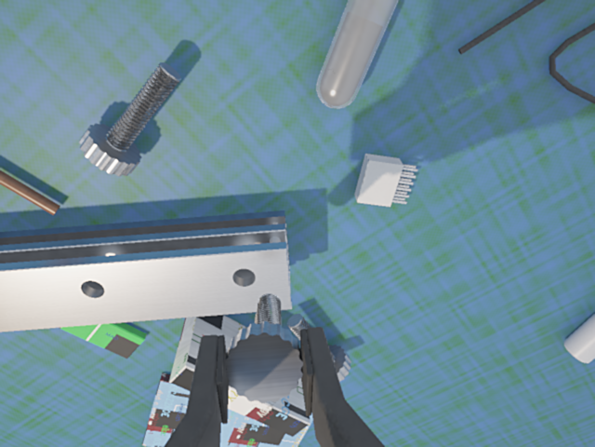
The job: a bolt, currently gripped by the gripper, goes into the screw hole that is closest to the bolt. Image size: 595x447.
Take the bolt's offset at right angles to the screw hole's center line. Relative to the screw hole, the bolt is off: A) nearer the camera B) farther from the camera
A
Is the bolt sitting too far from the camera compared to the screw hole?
No
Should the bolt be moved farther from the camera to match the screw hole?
Yes
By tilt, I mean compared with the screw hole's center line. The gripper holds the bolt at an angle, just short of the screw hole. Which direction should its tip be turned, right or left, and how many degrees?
Left, 3 degrees
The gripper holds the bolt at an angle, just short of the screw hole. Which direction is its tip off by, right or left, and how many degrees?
Right, 3 degrees
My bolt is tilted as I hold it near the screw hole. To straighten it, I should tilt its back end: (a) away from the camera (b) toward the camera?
a
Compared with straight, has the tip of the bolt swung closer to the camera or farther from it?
farther
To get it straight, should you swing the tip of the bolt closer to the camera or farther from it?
closer
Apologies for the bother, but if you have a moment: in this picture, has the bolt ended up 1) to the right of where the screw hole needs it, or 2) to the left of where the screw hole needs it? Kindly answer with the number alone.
1
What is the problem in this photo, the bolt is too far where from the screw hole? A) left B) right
B
